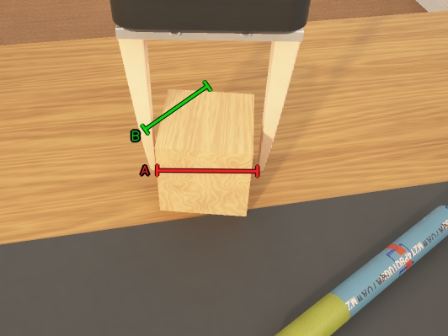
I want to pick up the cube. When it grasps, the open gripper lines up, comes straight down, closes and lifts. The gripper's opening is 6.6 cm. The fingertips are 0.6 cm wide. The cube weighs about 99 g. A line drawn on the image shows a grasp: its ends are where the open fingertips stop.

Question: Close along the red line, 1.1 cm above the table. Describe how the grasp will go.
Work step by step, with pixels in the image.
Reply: Open fingertips: (157, 170) and (257, 171)
Way in: clear.
The fingers overlap it by 4.3 cm from their tips.
Width at the pads: 5.5 cm
Once gripped, the pads press on it about 5° from head-on.
Weight: about 99 g
Center of mass: (207, 152), 0.1 cm horizontally from the middle of where it's gripped
The pads can hold that.
Answer: It's held firmly, and lifts cleanly.
